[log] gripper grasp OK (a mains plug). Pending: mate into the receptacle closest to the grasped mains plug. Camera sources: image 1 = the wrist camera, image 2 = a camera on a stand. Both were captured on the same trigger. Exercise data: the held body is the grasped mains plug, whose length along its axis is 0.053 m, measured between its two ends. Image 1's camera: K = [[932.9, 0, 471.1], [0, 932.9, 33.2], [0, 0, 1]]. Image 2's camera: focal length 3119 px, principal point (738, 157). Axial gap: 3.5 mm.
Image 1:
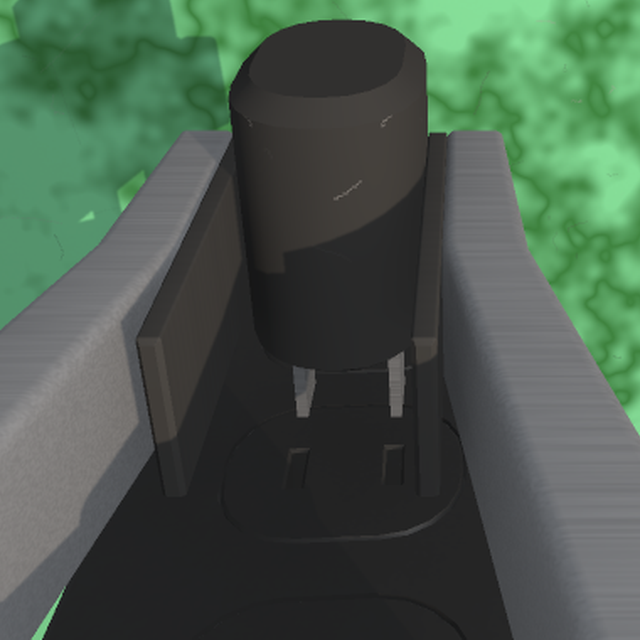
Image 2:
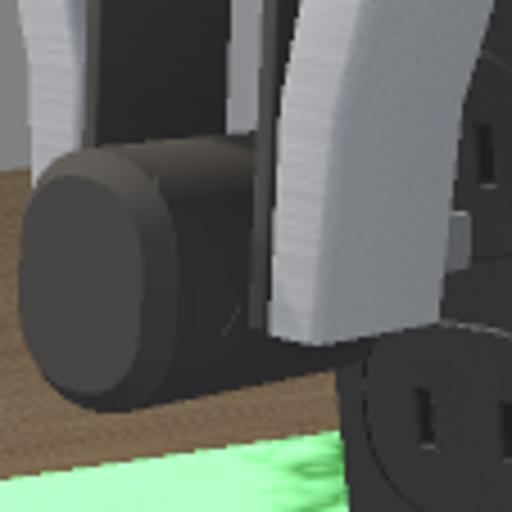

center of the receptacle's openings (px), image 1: (344, 466)
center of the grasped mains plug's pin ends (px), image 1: (352, 401)
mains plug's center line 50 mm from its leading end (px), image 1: (331, 77)
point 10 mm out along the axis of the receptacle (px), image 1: (342, 399)
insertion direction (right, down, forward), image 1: [0.00, 0.97, 0.25]
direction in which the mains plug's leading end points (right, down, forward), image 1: [0.00, 0.92, 0.39]
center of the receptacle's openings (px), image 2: (440, 151)
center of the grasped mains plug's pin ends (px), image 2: (424, 231)
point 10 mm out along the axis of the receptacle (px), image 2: (383, 171)
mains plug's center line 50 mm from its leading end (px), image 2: (101, 281)
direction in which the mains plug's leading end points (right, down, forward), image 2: [0.57, -0.08, 0.82]
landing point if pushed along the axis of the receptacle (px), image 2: (444, 223)
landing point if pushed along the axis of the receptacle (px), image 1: (353, 422)
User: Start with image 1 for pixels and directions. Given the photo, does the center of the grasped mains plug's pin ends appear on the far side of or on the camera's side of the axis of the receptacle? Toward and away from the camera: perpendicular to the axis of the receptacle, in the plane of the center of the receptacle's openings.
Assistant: far side
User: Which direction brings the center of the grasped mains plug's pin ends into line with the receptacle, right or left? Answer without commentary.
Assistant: left
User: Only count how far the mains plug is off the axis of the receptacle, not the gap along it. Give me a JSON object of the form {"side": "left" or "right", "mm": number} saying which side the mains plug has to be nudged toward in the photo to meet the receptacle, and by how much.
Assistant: {"side": "left", "mm": 1.4}
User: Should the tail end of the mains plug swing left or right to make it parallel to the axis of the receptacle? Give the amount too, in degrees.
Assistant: right, 1 degree
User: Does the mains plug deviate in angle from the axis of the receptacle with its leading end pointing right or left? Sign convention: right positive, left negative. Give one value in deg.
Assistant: 1
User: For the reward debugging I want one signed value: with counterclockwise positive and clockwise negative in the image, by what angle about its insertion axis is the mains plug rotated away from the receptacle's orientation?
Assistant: -3°
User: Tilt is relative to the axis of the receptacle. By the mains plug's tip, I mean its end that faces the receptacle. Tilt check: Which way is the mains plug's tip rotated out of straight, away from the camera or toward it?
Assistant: The tip is rotated 9° away from the camera.
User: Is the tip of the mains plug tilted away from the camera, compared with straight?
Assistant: Yes
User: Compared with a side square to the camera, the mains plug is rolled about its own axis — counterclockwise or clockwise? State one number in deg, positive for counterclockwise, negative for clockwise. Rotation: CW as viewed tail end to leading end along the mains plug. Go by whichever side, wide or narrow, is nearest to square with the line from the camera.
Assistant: -9
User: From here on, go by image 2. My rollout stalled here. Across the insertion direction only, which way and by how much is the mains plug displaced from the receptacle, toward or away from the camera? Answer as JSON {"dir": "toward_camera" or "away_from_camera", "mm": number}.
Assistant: {"dir": "away_from_camera", "mm": 3.5}
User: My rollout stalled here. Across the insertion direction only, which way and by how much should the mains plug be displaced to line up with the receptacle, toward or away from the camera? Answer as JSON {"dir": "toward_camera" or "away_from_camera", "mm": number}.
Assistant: {"dir": "toward_camera", "mm": 3.5}
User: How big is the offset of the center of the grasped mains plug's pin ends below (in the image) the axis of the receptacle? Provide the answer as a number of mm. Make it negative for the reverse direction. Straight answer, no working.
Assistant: 8.0
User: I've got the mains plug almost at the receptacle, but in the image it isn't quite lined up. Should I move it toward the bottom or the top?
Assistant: top
